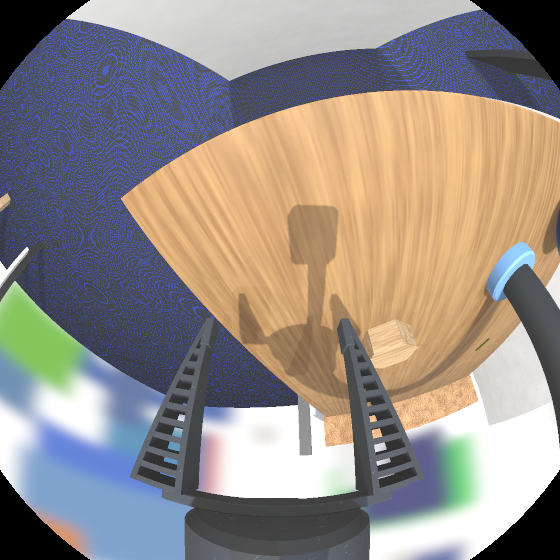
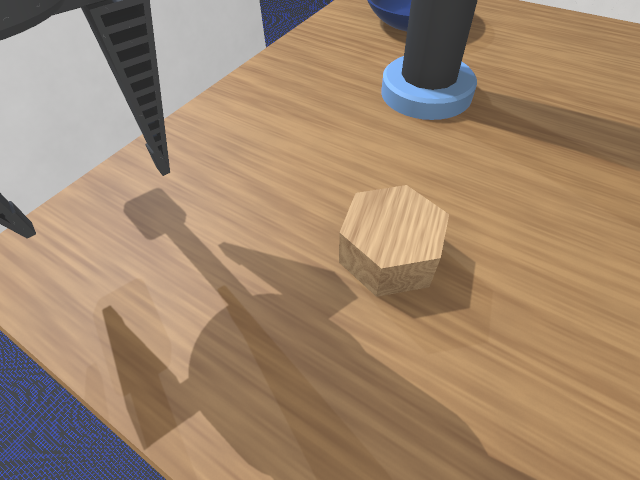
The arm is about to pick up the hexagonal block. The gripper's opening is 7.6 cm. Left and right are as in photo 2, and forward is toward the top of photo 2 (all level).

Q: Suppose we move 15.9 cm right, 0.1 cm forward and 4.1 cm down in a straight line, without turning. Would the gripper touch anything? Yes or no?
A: Yes
